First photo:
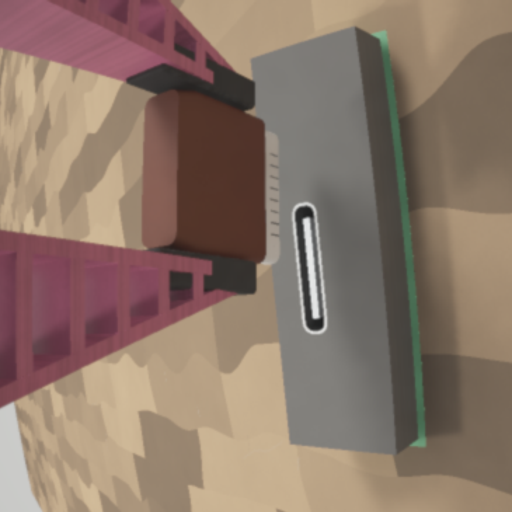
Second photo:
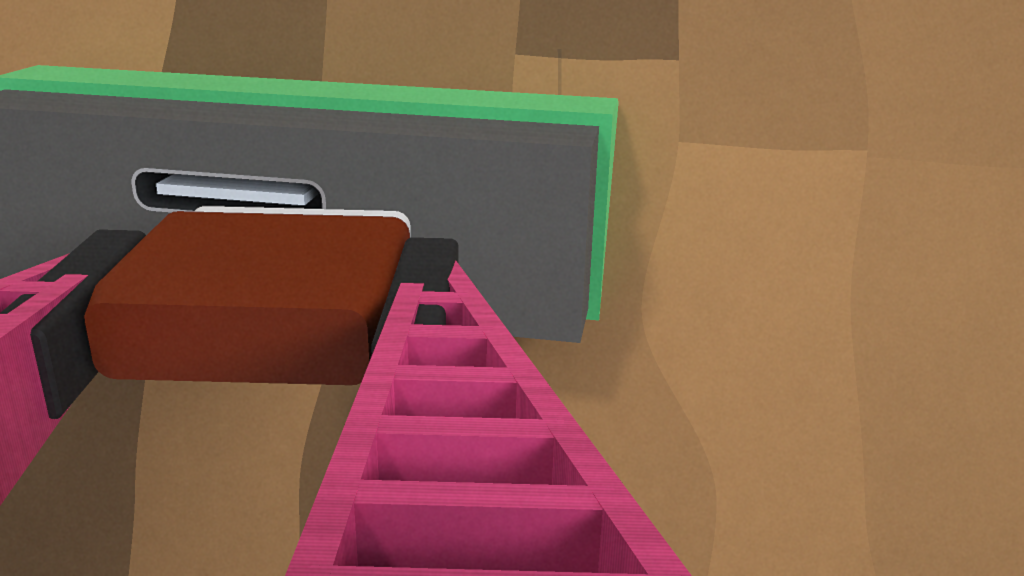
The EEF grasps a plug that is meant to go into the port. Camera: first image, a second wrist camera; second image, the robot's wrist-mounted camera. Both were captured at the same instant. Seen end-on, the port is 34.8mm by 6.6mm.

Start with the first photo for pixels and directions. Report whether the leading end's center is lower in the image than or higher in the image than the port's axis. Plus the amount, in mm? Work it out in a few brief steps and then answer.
Leading end at (269, 197), port at (309, 268)
Gap along the axis ≈ 14.2 mm
Pushed straight in, it lands at (300, 198)
Its miss has a component of 70.1 px toward the top of the picture
Scale that way ≈ 3.64 px/mm
Offset = 70.1 / 3.64 = 19.3 mm
Answer: higher, 19.3 mm

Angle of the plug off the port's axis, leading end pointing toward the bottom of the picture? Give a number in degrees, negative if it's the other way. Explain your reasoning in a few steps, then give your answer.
Leading end at (269, 197)
30 mm back along its center line: (189, 175)
If it were straight, that would be at (187, 196)
The difference has a component of 20.6 px toward the top of the picture
At about 4.5 px/mm, that's 20.6 / 4.5 = 4.6 mm
Its rear end leans asin(4.6 / 30) = 9° that way, so its leading end points toward the bottom of the picture
Answer: 9

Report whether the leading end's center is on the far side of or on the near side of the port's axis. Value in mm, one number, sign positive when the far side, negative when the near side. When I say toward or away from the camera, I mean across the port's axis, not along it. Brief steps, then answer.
The first photo: leading end at (269, 197), port at (309, 268)
The second photo: leading end at (301, 226), port at (227, 195)
Let g be the gap along the axis, d the offset away from the first photo's camera, and s the offset downward in the first photo
s ≈ -19.3 mm
In the first photo it looks 7.9 mm out along the axis: 0.55 g + 0.83 d + 0.08 s = 7.9
In the second photo it looks -6.5 mm out along the axis: 0.53 g - 0.52 d + 0.67 s = -6.5
Solving: g = 14.1 mm, d = 2.0 mm
Answer: 2.0

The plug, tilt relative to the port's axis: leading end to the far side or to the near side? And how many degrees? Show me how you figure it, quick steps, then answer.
Leading end at (269, 197)
30 mm back along its center line: (189, 175)
If it were straight, that would be at (187, 196)
The difference has a component of 1.9 px to the near side
At about 3.28 px/mm, that's 1.9 / 3.28 = 0.6 mm
Its rear end leans asin(0.6 / 30) = 1° that way, so its leading end points to the far side
Answer: far side, 1°
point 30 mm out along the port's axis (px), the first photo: (239, 277)
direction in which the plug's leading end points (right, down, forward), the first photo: [0.57, -0.01, 0.82]
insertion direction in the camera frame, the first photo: [0.59, -0.16, 0.79]
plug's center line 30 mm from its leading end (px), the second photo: (249, 311)
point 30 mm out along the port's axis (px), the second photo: (135, 256)
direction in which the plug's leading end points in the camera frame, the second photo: [0.02, -0.42, 0.91]
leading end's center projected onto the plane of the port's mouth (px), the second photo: (332, 199)
